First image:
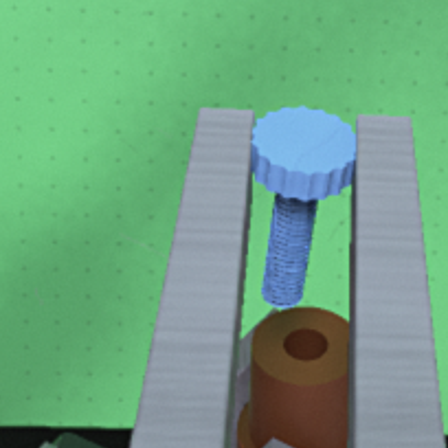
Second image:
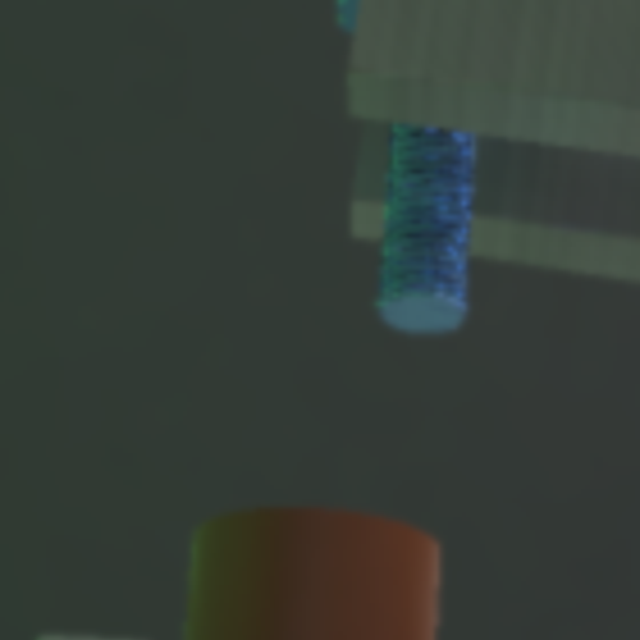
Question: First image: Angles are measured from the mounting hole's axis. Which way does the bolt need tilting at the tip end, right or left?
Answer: Right
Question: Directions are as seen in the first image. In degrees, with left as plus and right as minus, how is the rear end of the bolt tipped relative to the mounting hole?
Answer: -5°
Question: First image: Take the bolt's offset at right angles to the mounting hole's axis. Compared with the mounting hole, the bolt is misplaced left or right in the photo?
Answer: Left
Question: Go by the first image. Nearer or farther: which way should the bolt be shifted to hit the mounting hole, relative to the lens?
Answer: Farther
